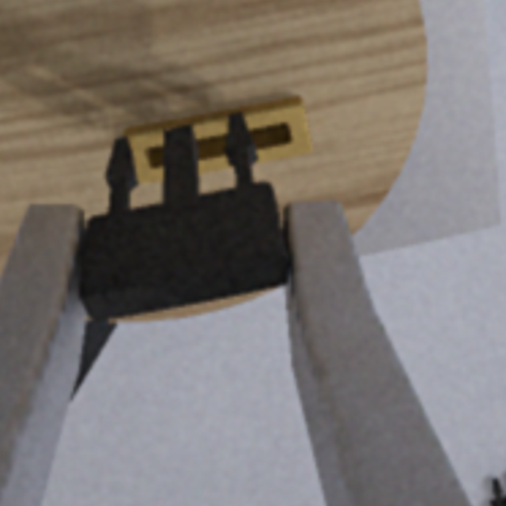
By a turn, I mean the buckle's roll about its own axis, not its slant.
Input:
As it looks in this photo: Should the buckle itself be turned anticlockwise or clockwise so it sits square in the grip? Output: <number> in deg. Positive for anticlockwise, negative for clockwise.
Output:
-11.8

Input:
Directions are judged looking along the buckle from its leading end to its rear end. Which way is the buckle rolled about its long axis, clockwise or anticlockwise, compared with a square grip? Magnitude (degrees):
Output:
11.8° clockwise

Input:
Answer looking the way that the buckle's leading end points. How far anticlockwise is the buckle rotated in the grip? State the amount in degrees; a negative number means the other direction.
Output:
11.8

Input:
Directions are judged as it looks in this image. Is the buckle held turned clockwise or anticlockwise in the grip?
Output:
anticlockwise
